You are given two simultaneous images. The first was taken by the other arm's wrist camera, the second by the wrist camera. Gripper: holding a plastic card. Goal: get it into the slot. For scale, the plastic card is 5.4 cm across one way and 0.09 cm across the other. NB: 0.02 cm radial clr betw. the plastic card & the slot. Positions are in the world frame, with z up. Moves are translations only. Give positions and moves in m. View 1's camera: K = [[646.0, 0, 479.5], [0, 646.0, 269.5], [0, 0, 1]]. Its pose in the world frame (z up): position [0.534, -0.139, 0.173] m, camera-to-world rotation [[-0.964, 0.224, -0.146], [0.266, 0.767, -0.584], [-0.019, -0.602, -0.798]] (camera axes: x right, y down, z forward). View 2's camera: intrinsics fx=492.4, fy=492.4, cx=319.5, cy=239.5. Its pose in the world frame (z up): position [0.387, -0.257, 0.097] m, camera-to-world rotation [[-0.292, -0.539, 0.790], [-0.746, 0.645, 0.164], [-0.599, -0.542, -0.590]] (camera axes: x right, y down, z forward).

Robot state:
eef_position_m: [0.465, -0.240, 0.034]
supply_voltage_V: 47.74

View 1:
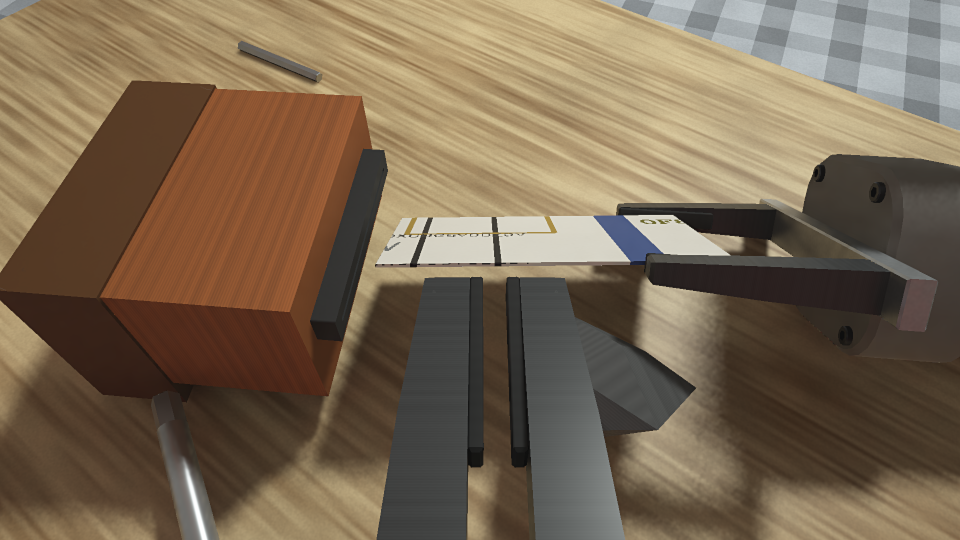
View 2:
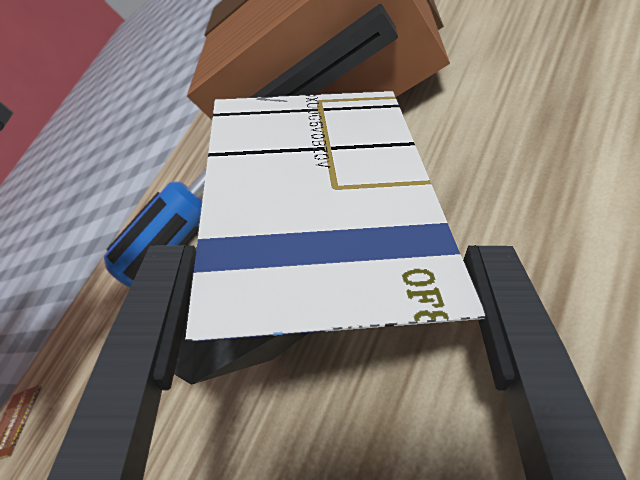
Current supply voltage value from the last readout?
47.74 V
